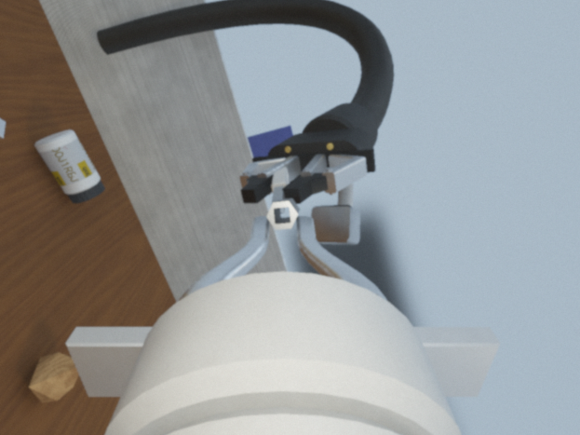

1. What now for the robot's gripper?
Tilt the gripped adapter's rear end 4 degrees right and 18 degrees away from the camera, pivoting on its leading end. Turn it 4 degrees counterclockwise, as seen from its rear end. Shift the gripped adapter 5 mm left and 5 mm away from the camera. Then guide it straight on.
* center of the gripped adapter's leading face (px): (287, 210)
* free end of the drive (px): (277, 209)
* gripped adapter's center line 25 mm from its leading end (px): (282, 214)
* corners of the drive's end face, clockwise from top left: (272, 206), (281, 204), (283, 213), (274, 215)
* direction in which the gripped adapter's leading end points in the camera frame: [0.08, -0.09, 0.99]
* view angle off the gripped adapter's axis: 6 degrees
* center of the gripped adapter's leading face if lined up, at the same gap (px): (277, 218)
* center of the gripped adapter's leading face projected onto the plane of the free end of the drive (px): (287, 202)
